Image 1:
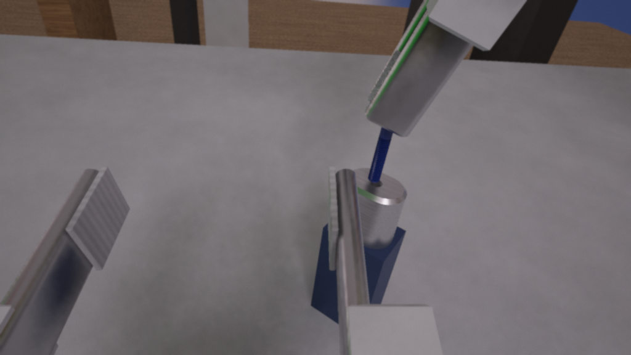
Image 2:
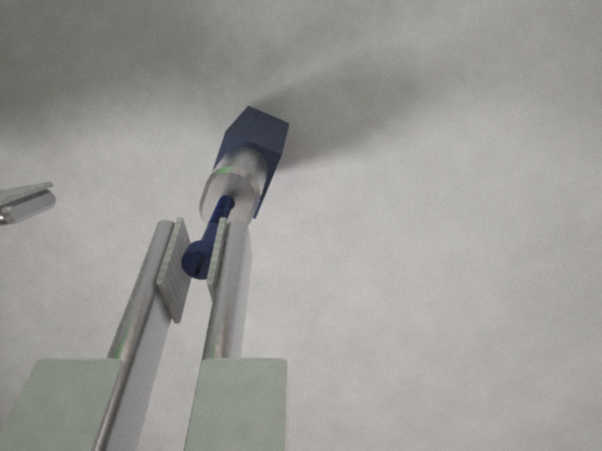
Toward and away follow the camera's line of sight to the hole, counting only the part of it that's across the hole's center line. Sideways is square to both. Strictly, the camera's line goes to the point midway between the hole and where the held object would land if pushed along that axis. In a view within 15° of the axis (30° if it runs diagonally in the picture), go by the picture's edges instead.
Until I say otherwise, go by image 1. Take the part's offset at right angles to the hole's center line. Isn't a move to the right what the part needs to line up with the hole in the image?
Yes
